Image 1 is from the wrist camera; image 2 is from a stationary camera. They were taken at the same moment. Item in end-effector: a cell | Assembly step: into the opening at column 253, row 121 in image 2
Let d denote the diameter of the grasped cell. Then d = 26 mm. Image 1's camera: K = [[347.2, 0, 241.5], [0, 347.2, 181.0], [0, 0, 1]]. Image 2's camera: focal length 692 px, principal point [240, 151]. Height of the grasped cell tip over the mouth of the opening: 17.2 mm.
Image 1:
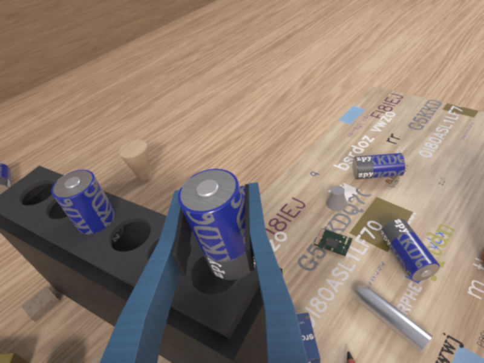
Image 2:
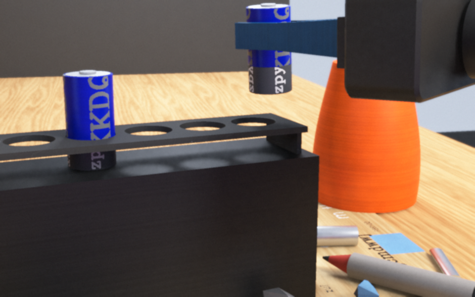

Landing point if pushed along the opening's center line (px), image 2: [270, 118]
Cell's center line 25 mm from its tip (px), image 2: [269, 49]
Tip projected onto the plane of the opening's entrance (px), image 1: [238, 275]
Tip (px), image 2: [270, 90]
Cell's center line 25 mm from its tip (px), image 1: [222, 226]
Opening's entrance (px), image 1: [214, 272]
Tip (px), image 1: [233, 257]
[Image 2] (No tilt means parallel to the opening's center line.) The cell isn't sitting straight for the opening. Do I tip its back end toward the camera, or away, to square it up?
Away
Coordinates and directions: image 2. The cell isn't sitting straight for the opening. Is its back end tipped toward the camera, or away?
Toward
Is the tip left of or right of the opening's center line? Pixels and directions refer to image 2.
Right
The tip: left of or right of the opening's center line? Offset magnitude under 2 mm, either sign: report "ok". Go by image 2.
Right
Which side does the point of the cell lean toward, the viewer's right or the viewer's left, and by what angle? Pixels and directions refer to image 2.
The viewer's right, 2°
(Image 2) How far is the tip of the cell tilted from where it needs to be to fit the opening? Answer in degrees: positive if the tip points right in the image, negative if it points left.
+2°
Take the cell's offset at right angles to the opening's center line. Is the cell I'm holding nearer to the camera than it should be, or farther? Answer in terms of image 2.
It's farther than it should be.
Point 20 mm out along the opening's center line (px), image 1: [207, 251]
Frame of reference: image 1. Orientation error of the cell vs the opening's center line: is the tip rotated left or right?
Right
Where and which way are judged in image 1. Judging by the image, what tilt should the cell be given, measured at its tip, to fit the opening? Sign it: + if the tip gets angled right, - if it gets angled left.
-4°
